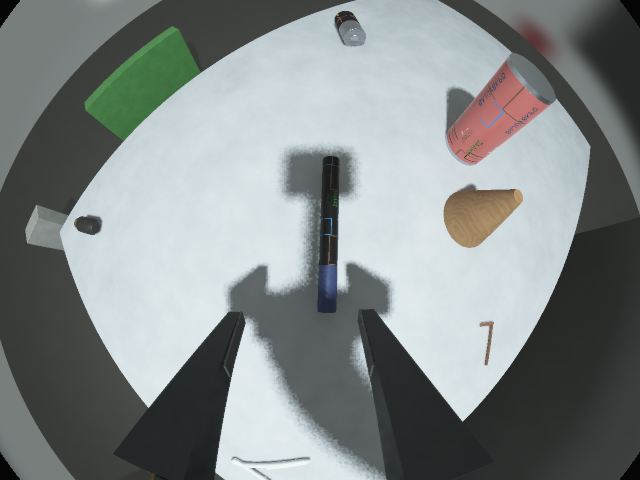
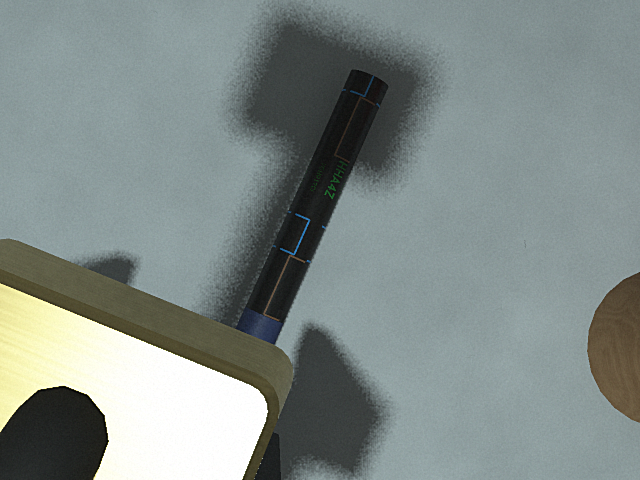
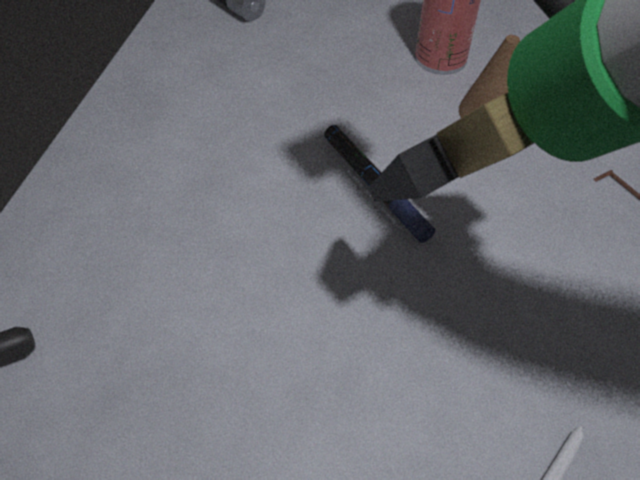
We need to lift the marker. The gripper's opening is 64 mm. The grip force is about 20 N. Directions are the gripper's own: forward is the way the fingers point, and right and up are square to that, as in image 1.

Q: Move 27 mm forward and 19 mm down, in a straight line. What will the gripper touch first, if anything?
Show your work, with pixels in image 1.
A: Path of the gripper's tip: (300, 317) to (303, 309)
Height above the table: 82 mm to 49 mm
Nothing is in the way.
Answer: Nothing

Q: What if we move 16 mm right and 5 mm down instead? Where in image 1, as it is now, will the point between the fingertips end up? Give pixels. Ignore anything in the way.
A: (329, 322)

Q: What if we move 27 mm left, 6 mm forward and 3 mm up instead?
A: (254, 305)

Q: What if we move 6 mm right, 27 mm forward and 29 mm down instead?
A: (312, 319)
